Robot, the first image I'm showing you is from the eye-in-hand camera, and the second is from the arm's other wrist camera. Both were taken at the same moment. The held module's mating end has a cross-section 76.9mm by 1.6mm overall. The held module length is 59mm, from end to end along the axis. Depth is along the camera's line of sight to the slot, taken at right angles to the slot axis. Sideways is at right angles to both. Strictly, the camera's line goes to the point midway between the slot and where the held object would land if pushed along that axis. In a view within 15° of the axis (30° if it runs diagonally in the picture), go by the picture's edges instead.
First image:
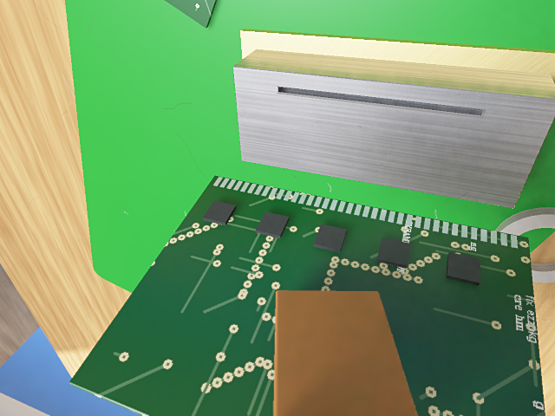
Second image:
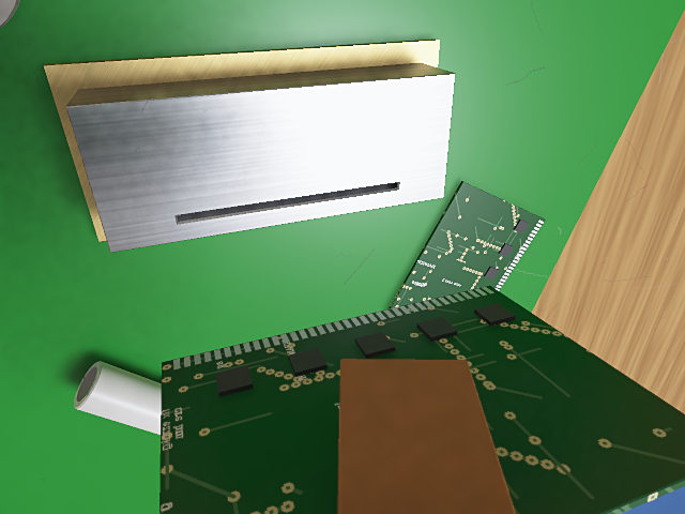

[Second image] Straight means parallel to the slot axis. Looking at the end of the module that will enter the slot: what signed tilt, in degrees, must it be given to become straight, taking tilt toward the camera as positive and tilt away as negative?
7.3°
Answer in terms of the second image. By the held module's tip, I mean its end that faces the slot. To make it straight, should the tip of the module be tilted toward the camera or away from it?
The tip should be tilted 7.3° toward the camera.
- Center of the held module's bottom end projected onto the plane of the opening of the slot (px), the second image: [278, 206]
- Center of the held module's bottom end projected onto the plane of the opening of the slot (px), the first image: [388, 101]
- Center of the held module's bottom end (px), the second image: [342, 322]
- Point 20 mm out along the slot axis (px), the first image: [363, 123]
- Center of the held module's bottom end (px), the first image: [353, 204]
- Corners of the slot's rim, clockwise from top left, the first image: [280, 88], [479, 110], [477, 115], [280, 92]
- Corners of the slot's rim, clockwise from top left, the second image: [181, 216], [395, 183], [394, 189], [182, 221]
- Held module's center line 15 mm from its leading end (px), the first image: [338, 250]
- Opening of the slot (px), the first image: [372, 101]
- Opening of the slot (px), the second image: [295, 201]
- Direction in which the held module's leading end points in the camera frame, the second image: [-0.33, -0.34, 0.88]
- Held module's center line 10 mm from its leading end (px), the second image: [358, 345]
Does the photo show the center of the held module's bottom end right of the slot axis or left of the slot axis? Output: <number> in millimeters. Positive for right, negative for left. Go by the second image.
-6
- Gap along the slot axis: 68 mm
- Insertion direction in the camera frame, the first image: [0.34, -0.58, 0.74]
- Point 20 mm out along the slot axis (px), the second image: [310, 226]
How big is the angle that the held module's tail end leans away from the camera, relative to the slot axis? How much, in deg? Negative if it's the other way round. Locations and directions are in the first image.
8.1
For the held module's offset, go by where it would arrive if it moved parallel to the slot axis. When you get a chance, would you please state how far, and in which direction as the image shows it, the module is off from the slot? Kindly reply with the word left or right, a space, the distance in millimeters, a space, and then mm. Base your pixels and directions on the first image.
right 6 mm
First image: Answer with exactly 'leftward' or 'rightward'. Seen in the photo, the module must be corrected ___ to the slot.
leftward
